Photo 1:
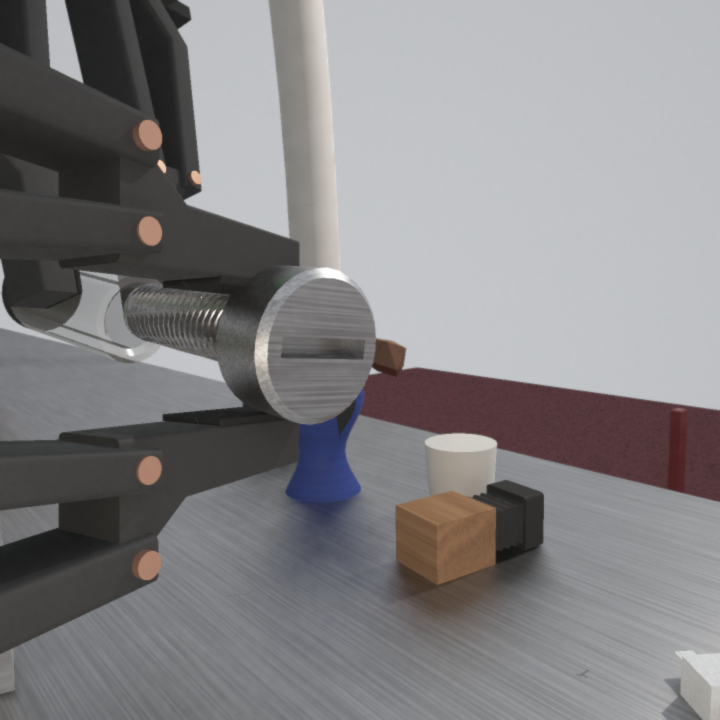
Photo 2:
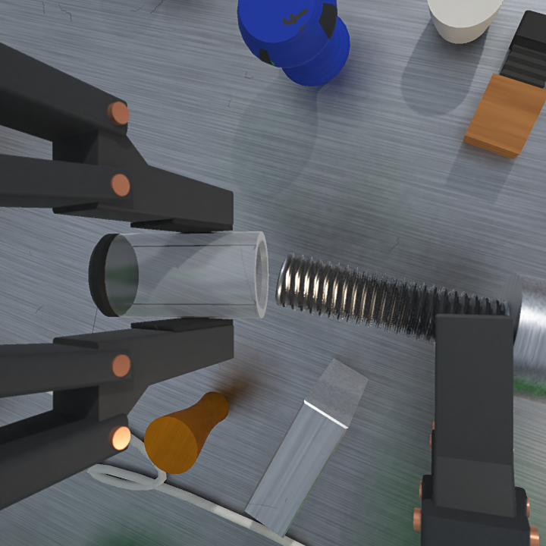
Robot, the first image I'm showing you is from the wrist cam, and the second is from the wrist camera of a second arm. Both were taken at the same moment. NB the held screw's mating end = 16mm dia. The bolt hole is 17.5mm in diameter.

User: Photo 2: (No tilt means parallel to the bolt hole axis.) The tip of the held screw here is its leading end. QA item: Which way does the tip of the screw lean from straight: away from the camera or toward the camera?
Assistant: The tip leans 5° away from the camera.
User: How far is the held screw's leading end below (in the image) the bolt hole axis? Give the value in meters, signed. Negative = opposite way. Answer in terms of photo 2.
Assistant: 0.001
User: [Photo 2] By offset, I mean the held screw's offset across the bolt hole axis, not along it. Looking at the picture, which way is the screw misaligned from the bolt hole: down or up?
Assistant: Down
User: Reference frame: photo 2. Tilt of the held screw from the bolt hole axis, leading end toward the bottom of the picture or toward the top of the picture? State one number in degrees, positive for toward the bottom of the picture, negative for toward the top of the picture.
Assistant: -13
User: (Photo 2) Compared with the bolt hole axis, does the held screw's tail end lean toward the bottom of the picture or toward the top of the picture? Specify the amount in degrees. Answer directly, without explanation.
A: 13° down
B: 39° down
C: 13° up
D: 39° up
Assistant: A
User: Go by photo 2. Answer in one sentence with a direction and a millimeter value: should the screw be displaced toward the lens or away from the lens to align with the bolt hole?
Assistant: It should be displaced 3 mm away from the lens.
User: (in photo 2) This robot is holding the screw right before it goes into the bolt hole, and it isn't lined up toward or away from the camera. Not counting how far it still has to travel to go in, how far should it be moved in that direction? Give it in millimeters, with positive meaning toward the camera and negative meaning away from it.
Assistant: -3 mm
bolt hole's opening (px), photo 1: (136, 319)
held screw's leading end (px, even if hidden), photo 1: (150, 312)
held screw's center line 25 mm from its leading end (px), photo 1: (197, 322)
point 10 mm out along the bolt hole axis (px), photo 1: (160, 326)
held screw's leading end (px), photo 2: (283, 278)
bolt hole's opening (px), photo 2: (262, 274)
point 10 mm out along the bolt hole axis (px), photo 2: (296, 274)
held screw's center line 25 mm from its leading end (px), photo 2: (371, 300)
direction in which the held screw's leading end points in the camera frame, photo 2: [-0.95, -0.23, 0.21]
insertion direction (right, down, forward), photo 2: [-0.99, 0.00, 0.14]
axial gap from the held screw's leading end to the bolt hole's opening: 0.007 m
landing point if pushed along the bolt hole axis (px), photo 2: (260, 279)
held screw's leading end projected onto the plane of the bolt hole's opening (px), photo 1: (134, 307)
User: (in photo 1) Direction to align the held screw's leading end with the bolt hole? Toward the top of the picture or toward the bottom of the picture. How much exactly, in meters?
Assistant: 0.003 m down
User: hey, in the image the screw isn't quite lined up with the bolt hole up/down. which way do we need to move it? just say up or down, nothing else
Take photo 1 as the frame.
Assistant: down
